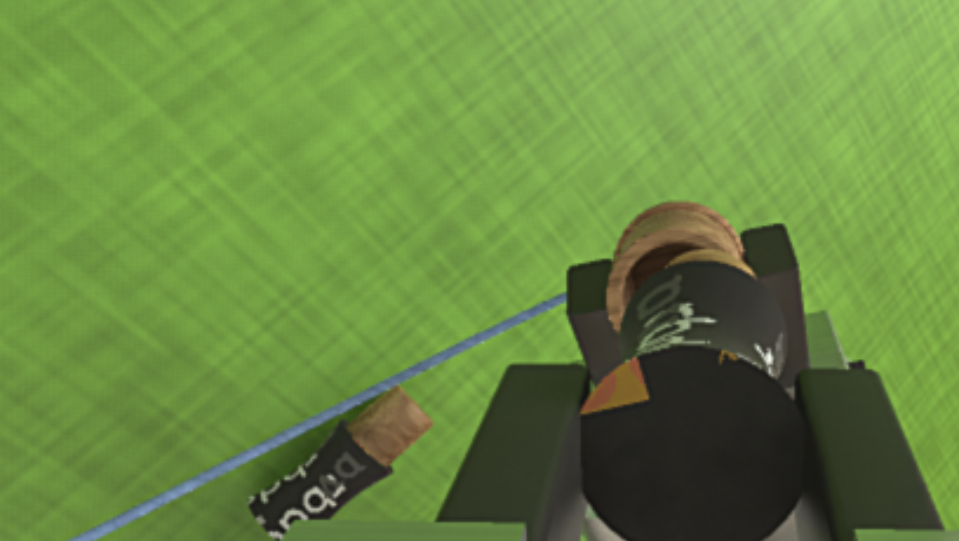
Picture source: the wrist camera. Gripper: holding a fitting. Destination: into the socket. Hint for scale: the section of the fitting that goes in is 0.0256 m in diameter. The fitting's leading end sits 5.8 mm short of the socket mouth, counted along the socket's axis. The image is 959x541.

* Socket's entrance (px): (676,298)
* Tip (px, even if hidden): (707,301)
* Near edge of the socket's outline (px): (677,244)
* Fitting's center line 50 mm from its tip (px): (698,389)
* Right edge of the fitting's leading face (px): (759,303)
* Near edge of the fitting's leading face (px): (709,250)
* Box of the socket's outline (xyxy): [622, 245, 730, 349]
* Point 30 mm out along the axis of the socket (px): (672,338)
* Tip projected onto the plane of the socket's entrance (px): (707,294)
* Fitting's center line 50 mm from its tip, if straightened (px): (710,382)
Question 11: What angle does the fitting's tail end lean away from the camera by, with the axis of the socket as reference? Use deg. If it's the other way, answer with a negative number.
+2
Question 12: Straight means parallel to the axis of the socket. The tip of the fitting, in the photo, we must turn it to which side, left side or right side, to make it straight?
left
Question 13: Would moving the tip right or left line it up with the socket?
Left
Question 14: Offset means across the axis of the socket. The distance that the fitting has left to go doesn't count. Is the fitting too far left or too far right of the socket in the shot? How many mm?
Right, 7.3 mm
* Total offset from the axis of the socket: 0.0073 m
